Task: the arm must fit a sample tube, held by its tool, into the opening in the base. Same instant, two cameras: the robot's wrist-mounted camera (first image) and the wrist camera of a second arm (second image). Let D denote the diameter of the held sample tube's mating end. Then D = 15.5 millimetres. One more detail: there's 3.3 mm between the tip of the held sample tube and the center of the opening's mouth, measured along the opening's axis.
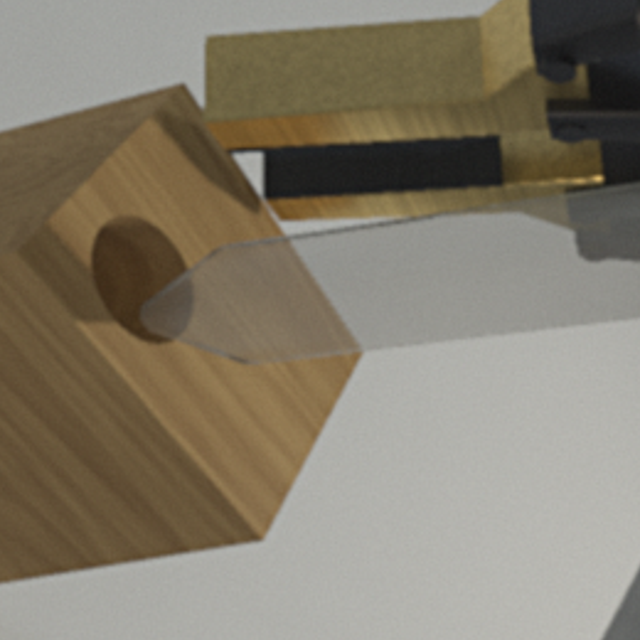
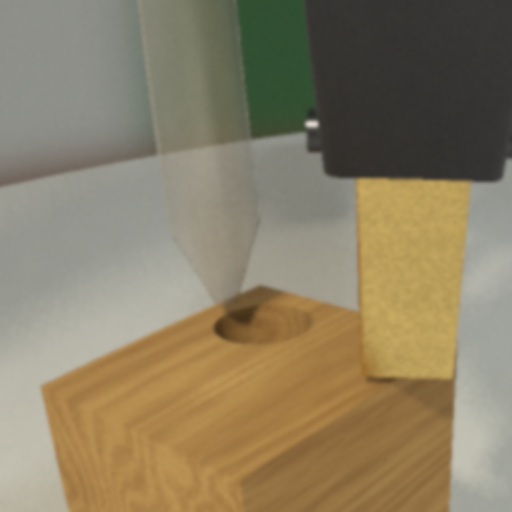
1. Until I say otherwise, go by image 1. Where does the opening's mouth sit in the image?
[145, 280]

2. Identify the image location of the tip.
[152, 317]

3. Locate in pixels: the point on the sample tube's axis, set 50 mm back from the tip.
[497, 270]

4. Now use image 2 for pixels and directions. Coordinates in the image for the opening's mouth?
[263, 323]

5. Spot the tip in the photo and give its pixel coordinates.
[226, 302]

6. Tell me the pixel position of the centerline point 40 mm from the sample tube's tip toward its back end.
[195, 76]

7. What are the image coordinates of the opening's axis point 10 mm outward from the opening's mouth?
[260, 269]

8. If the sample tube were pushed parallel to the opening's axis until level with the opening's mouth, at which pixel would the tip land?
[228, 319]

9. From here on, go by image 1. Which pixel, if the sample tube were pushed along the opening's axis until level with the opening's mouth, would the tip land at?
[131, 321]

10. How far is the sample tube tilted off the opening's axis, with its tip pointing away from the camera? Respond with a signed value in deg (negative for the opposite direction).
2

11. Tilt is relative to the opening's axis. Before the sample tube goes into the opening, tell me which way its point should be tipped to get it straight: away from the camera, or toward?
Toward

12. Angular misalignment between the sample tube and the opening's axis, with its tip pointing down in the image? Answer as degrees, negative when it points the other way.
-4

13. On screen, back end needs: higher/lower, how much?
Higher, 4°

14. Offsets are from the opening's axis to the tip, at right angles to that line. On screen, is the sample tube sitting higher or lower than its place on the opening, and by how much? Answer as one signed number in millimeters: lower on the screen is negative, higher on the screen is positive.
-4.9 mm

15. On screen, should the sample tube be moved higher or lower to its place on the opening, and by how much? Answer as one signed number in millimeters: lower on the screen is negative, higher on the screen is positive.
+4.9 mm

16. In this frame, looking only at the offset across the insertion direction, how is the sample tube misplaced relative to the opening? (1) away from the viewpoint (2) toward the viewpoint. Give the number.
2

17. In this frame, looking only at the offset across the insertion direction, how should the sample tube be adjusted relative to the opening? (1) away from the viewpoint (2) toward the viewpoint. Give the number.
1
